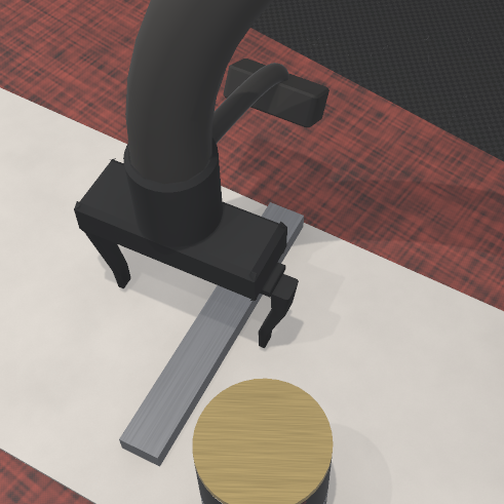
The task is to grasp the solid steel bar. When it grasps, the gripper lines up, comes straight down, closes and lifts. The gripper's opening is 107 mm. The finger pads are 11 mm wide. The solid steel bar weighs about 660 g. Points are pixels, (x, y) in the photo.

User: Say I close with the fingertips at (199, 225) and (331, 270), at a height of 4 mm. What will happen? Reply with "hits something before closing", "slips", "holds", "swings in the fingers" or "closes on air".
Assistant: swings in the fingers
